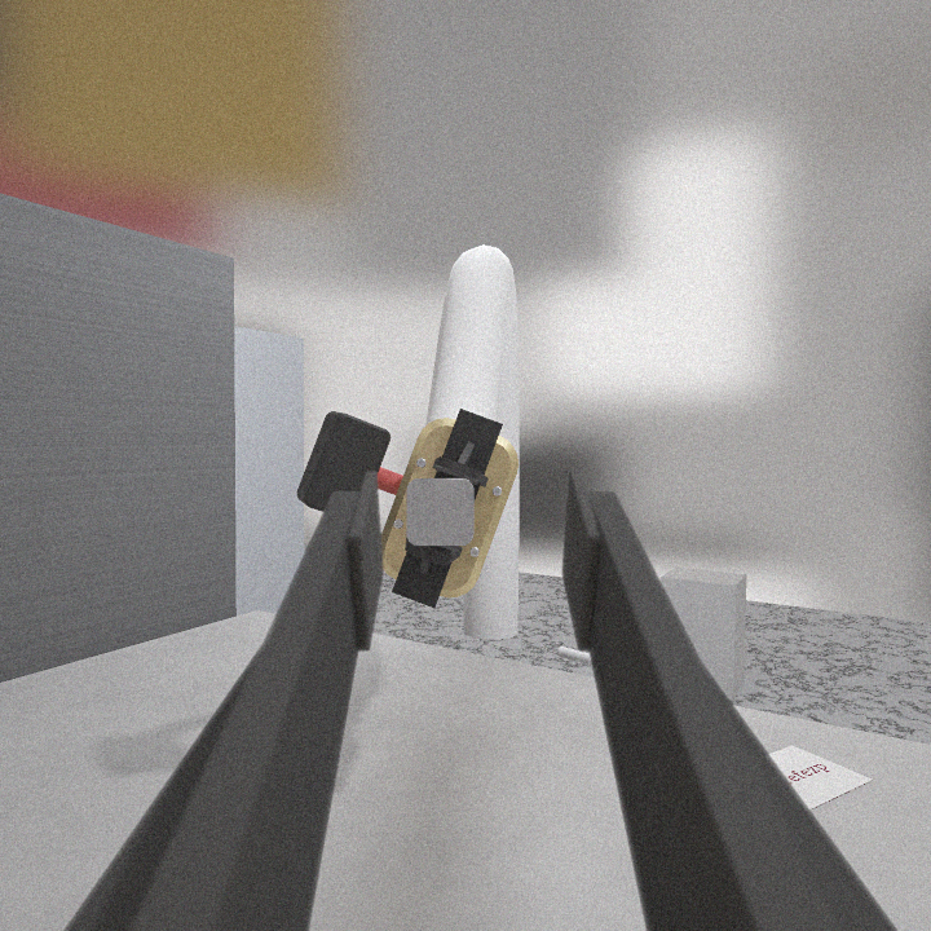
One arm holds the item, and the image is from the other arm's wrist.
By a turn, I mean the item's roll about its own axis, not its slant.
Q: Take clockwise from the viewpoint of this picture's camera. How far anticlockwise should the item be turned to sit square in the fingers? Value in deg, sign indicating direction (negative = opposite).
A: -20
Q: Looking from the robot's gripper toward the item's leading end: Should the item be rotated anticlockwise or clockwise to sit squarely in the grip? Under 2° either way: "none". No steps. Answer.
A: anticlockwise
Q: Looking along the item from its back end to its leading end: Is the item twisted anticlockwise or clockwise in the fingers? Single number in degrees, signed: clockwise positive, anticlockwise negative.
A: 20
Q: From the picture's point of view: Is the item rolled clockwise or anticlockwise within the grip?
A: anticlockwise
